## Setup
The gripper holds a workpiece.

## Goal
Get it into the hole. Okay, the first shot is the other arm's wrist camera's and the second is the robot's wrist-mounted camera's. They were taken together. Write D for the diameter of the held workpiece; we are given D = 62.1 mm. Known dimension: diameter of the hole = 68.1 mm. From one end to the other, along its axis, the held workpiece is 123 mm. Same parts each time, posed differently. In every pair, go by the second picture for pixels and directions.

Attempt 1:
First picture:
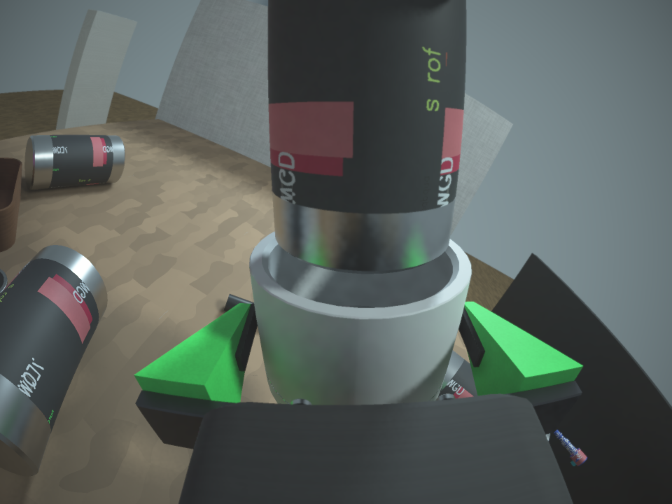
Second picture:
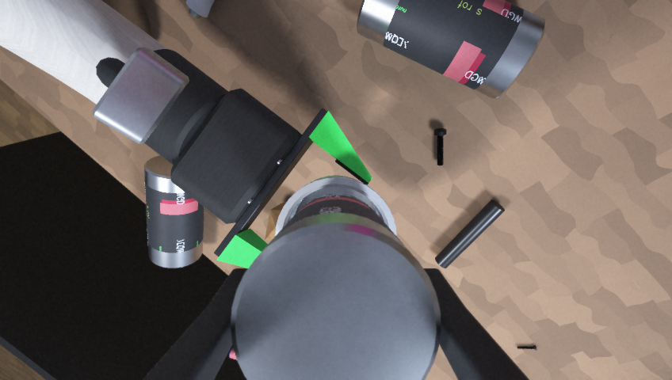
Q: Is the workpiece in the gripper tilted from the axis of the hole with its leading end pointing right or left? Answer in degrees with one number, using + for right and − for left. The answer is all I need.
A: 0
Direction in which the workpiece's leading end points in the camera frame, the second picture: [0.00, -0.06, 1.00]

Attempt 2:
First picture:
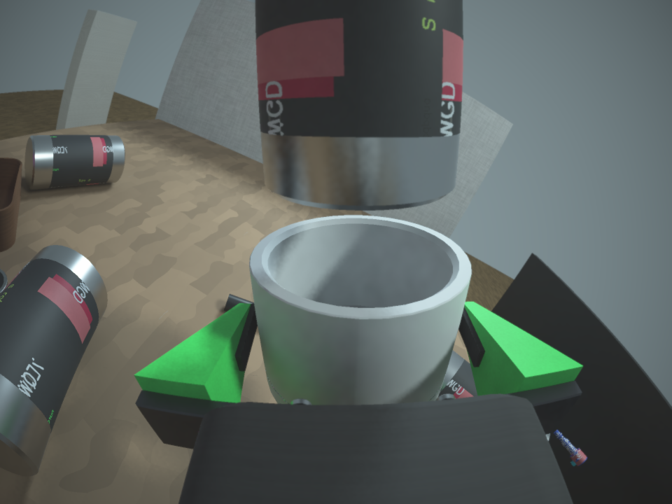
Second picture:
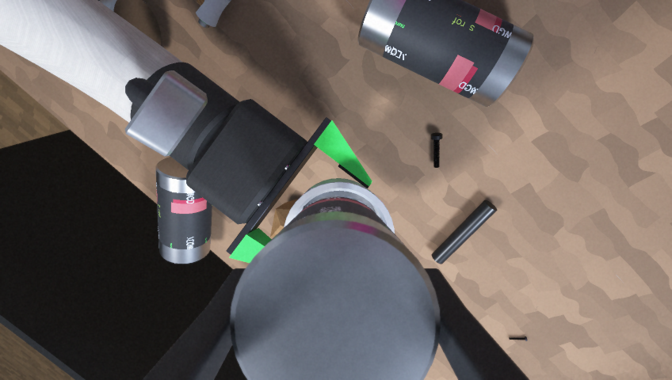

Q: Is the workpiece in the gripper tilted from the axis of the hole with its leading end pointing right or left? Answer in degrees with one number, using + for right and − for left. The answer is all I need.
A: 1
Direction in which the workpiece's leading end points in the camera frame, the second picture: [0.01, -0.05, 1.00]
